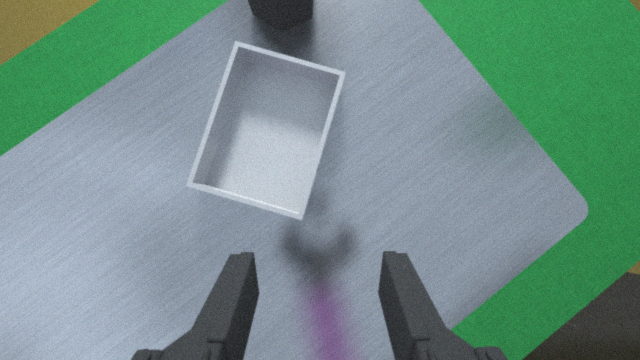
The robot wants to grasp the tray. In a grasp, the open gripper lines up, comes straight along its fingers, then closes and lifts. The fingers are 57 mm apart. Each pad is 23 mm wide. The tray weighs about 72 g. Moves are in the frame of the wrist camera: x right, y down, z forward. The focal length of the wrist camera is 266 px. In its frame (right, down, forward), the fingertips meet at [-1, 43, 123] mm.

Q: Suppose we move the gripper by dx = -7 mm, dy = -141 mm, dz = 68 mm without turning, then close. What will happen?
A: The fingers miss it, and close on air.
